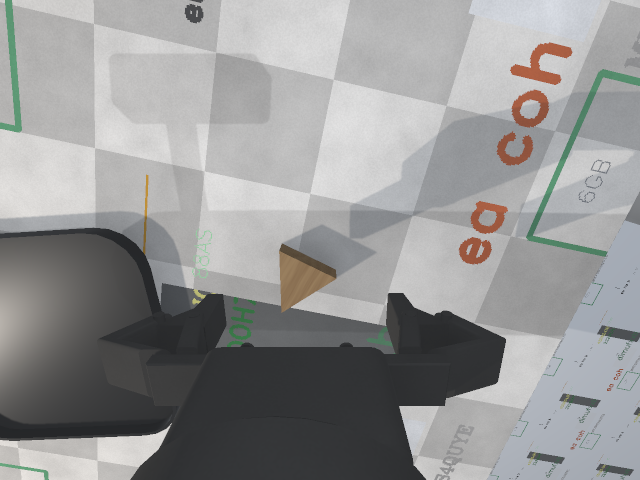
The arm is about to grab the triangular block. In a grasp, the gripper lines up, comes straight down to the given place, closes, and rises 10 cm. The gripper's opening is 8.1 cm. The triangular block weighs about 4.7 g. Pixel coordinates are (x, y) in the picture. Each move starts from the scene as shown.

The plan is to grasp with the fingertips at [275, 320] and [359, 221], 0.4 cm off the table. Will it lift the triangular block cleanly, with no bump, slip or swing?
Yes

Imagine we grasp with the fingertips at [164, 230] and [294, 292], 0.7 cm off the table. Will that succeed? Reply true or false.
false

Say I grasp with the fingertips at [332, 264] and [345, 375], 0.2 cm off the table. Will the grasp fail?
Yes.
